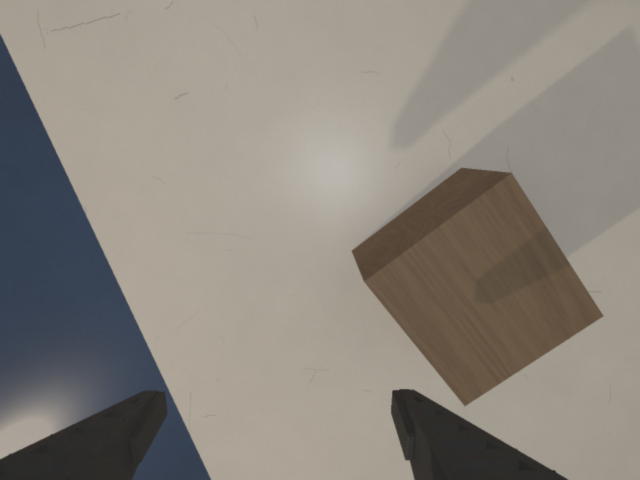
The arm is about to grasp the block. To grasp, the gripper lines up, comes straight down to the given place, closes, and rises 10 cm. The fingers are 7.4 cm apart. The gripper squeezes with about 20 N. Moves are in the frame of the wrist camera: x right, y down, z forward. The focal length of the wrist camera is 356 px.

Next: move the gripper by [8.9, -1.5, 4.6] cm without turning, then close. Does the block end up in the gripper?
No.

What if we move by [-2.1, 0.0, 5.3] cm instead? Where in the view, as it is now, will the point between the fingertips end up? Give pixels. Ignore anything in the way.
[247, 351]

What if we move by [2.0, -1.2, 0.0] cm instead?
[339, 366]

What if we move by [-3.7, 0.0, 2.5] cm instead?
[193, 373]

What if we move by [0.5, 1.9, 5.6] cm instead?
[303, 389]

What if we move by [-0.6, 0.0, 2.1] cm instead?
[270, 377]

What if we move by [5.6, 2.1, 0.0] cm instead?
[449, 466]

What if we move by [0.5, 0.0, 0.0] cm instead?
[294, 401]
